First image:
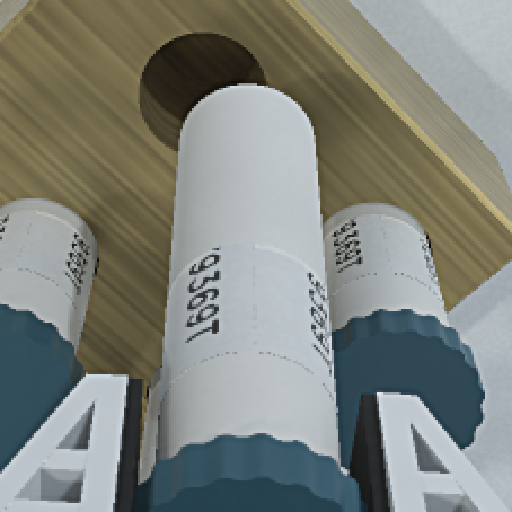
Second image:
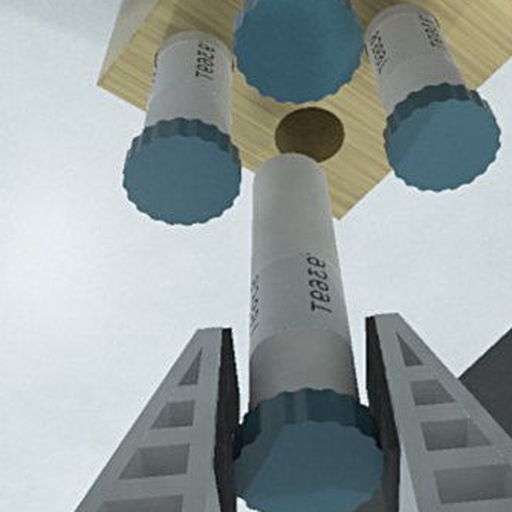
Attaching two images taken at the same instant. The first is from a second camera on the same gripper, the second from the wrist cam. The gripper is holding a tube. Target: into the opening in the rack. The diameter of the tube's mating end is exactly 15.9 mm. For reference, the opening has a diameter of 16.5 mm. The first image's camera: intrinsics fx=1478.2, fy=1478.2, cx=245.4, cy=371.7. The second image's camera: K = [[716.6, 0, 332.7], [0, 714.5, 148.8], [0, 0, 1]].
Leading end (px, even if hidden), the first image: (247, 142)
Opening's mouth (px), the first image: (203, 96)
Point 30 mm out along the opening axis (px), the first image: (195, 185)
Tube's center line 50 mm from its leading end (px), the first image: (247, 405)
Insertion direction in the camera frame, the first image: [0.00, -0.49, 0.87]
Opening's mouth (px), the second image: (309, 136)
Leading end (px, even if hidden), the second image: (289, 183)
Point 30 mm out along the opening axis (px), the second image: (321, 223)
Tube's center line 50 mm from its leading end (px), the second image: (301, 353)
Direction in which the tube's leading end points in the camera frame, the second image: [-0.09, -0.48, 0.87]
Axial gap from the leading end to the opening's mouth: 16.2 mm
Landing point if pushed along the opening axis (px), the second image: (285, 139)
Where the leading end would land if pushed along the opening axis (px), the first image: (247, 97)
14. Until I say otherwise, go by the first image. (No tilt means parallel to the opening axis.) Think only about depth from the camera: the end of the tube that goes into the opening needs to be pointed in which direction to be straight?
Away from the camera
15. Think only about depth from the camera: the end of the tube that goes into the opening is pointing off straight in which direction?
Toward the camera
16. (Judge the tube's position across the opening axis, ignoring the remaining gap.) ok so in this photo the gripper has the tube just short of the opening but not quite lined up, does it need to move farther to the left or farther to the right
farther to the left
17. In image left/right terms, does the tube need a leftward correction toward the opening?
Yes
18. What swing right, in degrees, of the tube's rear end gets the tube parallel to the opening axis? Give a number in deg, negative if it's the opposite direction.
-0.6
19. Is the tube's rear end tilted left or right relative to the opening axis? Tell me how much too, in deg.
Right, 0.6°
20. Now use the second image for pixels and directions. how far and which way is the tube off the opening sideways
5.6 mm left
